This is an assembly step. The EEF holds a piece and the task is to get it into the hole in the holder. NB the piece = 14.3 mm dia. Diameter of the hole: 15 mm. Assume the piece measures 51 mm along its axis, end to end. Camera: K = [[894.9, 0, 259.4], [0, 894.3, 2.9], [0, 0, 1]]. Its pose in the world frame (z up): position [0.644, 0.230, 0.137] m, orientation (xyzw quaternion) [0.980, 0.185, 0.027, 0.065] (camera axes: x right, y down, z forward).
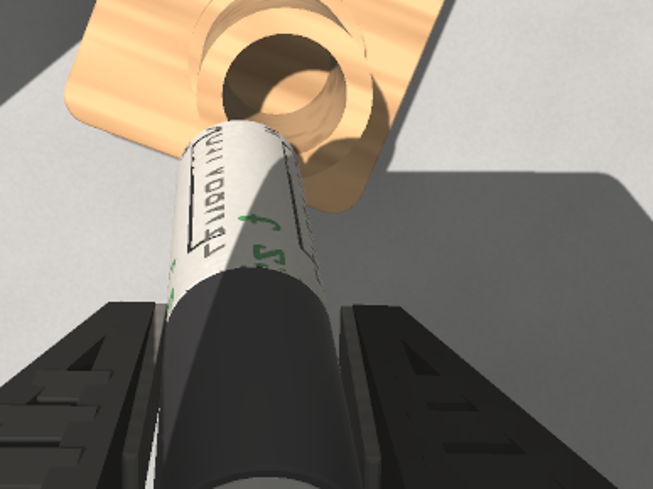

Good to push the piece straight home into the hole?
Not yet. Tilt the piece's back end 9.9° to the near side, pivoting on its tip. Shift the piece 6 mm right and 8 mm to the near side. Then guide it straight in.
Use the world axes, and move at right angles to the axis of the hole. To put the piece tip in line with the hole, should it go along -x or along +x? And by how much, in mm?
+x, 2 mm
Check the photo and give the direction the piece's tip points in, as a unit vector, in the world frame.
[-0.08, 0.15, -0.99]
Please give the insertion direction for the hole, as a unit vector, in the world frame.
[0.00, 0.00, -1.00]
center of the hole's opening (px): [284, 95]
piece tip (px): [238, 174]
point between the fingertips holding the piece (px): [253, 331]
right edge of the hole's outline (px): [346, 88]
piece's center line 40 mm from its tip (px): [254, 438]
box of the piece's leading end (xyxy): [176, 118, 299, 228]
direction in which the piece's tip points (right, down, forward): [-0.05, -0.30, 0.95]
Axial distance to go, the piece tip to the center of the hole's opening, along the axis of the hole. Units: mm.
Unclear when looking along the axis: about 0 to 9 mm. A look from the side would settle it.
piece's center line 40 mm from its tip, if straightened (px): [241, 356]
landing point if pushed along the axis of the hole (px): [238, 164]
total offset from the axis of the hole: 10 mm
